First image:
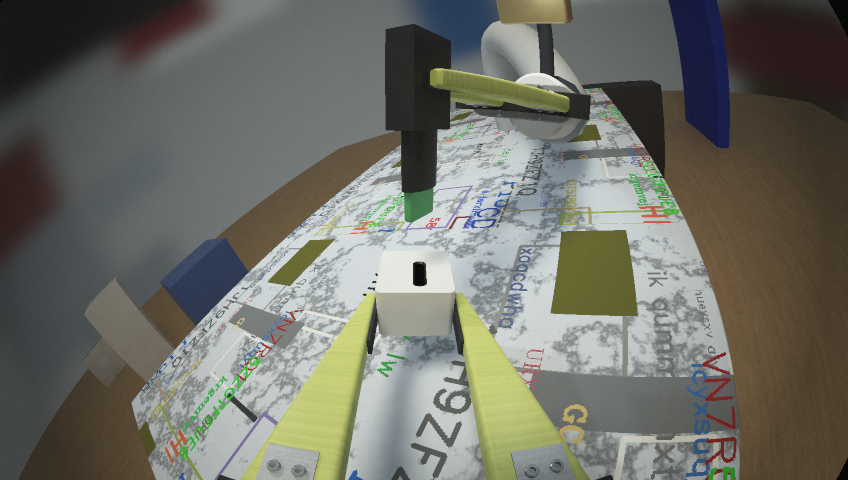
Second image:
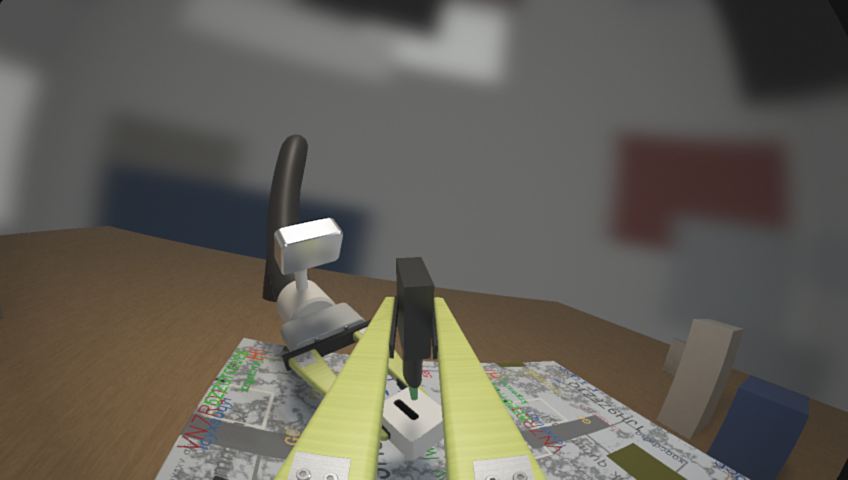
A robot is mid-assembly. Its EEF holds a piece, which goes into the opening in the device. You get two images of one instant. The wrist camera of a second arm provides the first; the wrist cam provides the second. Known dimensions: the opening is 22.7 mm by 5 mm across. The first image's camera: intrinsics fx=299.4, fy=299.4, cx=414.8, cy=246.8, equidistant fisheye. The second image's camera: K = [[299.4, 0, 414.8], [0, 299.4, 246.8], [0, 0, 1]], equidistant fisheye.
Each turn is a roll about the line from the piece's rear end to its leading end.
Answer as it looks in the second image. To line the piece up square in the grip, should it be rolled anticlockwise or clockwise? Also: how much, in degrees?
Clockwise, 10 deg
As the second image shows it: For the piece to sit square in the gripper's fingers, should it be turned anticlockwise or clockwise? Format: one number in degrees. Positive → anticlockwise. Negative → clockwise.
-10
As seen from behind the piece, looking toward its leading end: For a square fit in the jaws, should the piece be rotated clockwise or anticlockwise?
Clockwise
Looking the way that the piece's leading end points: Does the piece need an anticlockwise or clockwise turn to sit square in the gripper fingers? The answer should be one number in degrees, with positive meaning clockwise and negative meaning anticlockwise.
10
